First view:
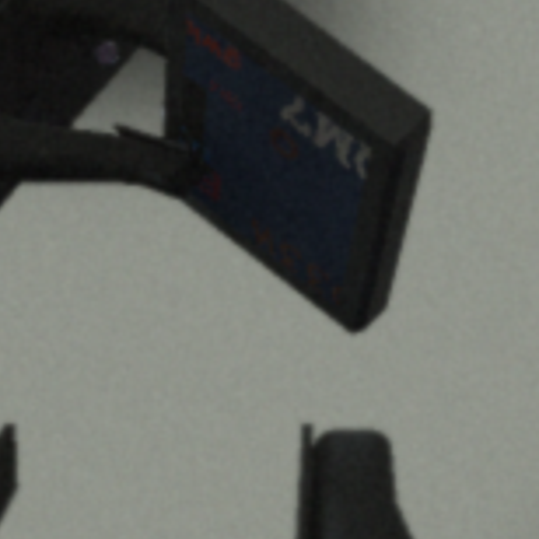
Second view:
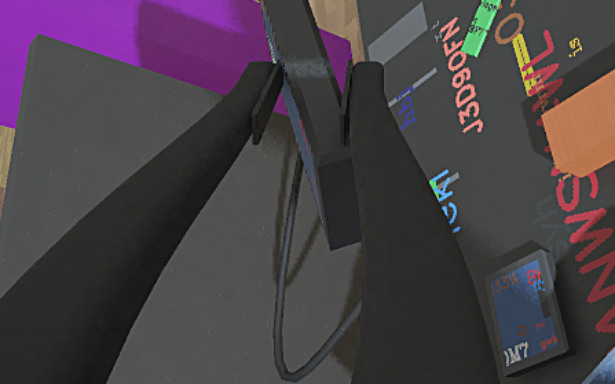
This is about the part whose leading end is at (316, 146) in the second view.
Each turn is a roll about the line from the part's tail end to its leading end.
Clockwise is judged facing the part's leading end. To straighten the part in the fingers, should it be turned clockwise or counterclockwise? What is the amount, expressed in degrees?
counterclockwise, 18°
